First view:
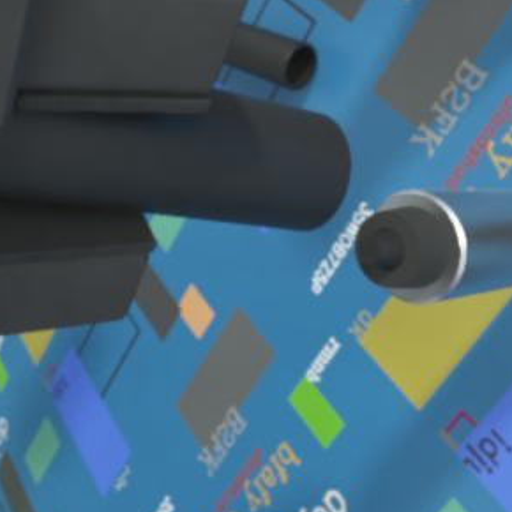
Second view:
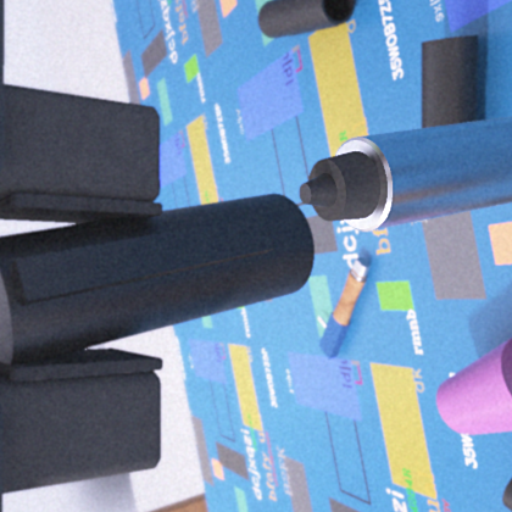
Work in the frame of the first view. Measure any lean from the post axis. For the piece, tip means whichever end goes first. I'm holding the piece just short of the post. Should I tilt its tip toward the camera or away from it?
Away from the camera.

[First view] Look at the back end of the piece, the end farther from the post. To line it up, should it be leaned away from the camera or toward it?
Toward it

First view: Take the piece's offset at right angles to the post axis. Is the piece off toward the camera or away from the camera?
away from the camera

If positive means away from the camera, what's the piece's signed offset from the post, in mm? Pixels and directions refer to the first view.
+0.9 mm

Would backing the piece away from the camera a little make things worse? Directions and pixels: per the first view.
Yes

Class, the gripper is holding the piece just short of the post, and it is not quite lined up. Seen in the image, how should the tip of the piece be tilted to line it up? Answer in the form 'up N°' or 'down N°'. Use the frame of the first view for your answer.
up 7°

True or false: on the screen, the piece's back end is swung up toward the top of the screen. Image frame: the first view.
True

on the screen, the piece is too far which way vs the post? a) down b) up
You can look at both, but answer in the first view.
b
